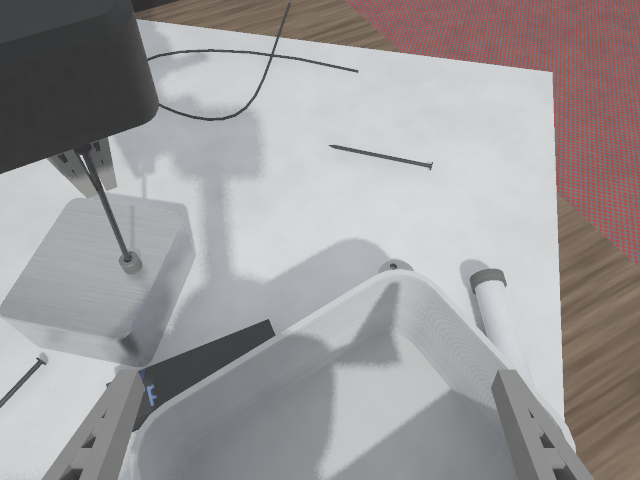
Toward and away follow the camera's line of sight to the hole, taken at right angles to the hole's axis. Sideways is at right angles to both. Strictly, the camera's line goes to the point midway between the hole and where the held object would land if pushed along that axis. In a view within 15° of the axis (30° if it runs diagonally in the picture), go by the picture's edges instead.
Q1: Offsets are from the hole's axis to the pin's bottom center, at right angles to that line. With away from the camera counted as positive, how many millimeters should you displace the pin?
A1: 2.5 mm
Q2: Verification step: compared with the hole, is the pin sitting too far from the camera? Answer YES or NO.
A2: NO
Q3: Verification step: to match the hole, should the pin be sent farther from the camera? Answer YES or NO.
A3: YES
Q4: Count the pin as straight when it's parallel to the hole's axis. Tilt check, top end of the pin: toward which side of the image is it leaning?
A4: Right
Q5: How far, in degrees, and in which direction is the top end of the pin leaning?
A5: 6° to the right
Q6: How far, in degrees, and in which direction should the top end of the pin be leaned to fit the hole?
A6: 6° to the left
